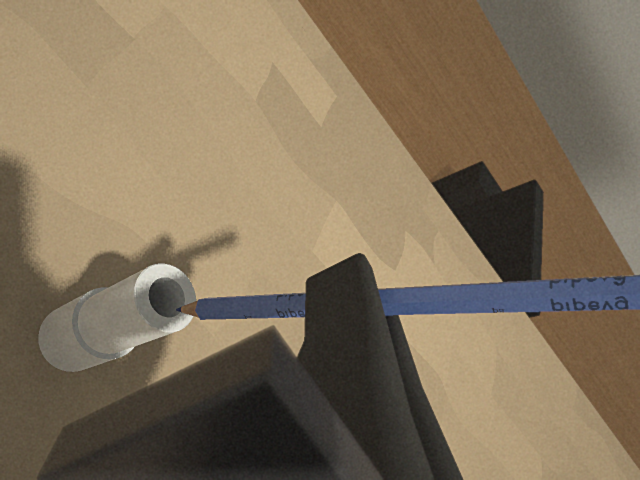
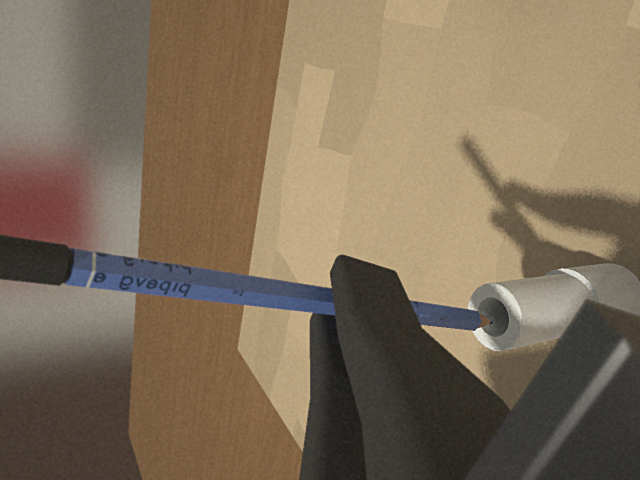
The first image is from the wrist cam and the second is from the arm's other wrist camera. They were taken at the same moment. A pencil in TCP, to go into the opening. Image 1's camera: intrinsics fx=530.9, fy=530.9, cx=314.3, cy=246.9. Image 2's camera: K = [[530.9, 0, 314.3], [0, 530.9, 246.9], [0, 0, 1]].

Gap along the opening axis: 7.3 mm
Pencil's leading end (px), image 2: (492, 322)
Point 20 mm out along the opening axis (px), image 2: (449, 324)
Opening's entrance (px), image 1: (167, 297)
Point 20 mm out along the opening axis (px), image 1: (203, 281)
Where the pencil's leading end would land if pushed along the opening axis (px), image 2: (507, 319)
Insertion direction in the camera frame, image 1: [-0.72, 0.30, 0.62]

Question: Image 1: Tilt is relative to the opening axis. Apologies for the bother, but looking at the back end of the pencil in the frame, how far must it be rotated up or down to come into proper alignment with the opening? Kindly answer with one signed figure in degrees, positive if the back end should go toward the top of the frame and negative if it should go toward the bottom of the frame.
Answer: +14°
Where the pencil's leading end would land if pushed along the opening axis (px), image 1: (164, 314)
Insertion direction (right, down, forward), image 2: [0.86, -0.05, 0.51]
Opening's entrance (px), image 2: (492, 317)
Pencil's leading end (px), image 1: (176, 309)

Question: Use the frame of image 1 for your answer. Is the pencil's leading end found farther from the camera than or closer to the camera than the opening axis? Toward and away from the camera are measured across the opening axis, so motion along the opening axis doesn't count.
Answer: Closer

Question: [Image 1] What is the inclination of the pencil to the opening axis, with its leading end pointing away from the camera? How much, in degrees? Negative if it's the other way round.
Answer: -6

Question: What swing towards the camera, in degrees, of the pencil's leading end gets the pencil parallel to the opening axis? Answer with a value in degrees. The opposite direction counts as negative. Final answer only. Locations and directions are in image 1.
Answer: -6
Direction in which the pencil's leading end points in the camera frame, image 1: [-0.85, 0.09, 0.53]
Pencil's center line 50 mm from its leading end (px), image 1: (312, 304)

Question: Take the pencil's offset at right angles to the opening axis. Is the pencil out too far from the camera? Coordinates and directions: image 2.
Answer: No

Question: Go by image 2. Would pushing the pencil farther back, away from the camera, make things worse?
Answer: No

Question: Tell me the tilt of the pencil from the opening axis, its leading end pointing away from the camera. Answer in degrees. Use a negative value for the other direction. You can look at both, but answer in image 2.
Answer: 11

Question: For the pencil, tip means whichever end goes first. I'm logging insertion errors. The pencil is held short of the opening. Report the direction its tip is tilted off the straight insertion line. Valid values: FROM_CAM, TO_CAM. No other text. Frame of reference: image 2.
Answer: FROM_CAM
